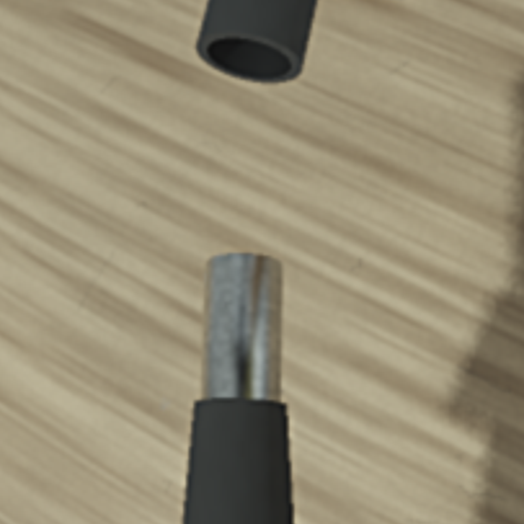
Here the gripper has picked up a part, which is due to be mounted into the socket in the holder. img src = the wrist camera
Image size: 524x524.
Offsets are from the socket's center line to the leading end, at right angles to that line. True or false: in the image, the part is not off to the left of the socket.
True

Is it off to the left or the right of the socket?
right

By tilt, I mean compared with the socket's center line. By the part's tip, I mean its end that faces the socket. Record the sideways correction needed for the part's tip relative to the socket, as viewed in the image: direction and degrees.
Right, 10°

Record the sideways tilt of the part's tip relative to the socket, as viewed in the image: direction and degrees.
Left, 10°

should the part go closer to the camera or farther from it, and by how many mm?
closer to the camera, 8 mm

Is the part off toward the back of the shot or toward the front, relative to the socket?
Toward the back
